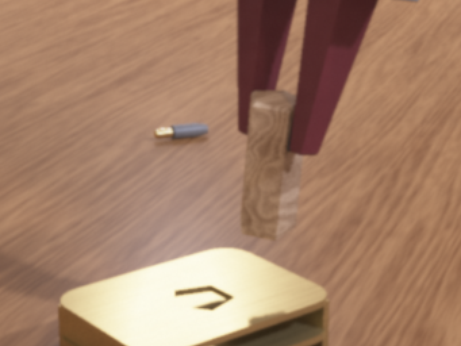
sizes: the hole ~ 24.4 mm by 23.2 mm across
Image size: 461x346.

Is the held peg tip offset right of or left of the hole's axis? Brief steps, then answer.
Tip at (265,228), hole at (201,297)
Gap along the axis ≈ 20.9 mm
Pushed straight in, it lands at (264,278)
Its miss has a component of 62.6 px right
Scale that way ≈ 2.58 px/mm
Offset = 62.6 / 2.58 = 24.3 mm
=> right

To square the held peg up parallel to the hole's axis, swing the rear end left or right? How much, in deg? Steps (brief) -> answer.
Tip at (265,228)
50 mm back along its center line: (276,108)
If it were straight, that would be at (266,104)
The difference has a component of 9.6 px right
At about 2.66 px/mm, that's 9.6 / 2.66 = 3.6 mm
Its rear end leans asin(3.6 / 50) = 4° that way, so its tip points left
=> left, 4°

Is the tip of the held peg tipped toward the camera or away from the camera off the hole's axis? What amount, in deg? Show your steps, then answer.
Tip at (265,228)
50 mm back along its center line: (276,108)
If it were straight, that would be at (266,104)
The difference has a component of 3.1 px toward the camera
At about 0.71 px/mm, that's 3.1 / 0.71 = 4.4 mm
Its rear end leans asin(4.4 / 50) = 5° that way, so its tip points away from the camera
=> away, 5°

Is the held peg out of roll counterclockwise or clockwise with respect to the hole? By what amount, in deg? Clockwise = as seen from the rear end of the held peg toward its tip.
clockwise, 1°

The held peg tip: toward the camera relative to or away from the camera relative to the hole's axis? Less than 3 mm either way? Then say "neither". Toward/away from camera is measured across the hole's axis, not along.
away

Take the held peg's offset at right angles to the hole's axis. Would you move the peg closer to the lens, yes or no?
Yes

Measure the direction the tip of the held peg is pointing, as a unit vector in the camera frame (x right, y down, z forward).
[-0.08, 0.92, 0.39]

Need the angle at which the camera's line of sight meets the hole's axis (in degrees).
66°
